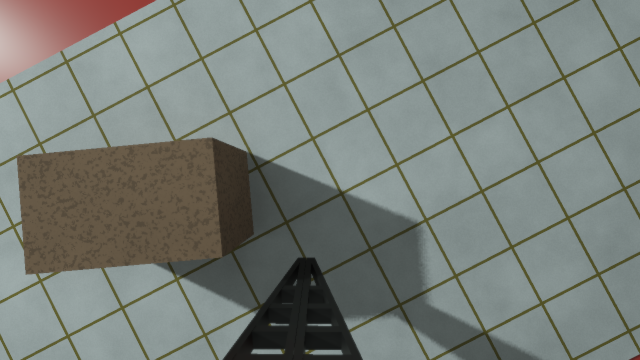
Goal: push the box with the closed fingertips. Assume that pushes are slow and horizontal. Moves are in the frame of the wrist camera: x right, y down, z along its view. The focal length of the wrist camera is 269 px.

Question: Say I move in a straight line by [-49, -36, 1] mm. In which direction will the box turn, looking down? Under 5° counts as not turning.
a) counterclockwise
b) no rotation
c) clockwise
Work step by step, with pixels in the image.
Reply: The push goes from [306, 263] to [220, 198].
In the image, it goes mostly left.
The center of mass is at [156, 202]. Projected to the push's height, it's at [170, 200].
The push's line passes above the center of mass.
Pushing left, above the center of mass, turns it counterclockwise.
Answer: a
